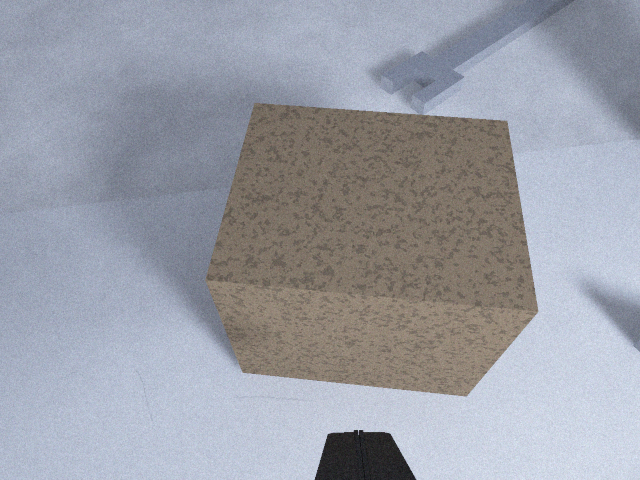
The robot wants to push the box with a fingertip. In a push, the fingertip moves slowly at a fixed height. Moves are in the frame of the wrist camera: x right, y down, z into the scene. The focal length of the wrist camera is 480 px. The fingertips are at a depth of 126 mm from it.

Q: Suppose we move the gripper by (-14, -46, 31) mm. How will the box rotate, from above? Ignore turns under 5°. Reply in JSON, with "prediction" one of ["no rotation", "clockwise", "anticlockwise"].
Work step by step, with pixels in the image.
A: The push goes from (358, 442) to (306, 261).
In the image, it goes mostly up.
The center of mass is at (365, 256). Projected to the push's height, it's at (372, 204).
The push's line passes left of the center of mass.
Pushing up, left of the center of mass, turns it clockwise.
Answer: {"prediction": "clockwise"}

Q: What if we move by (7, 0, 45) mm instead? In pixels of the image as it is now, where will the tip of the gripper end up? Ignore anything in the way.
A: (367, 389)

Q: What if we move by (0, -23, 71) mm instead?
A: (344, 314)

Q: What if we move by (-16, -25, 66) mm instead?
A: (304, 309)

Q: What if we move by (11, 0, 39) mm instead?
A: (380, 395)

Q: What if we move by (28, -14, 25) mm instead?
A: (440, 365)

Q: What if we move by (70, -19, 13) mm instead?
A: (596, 358)

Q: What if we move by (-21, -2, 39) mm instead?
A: (287, 388)

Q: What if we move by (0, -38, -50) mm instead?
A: (383, 335)
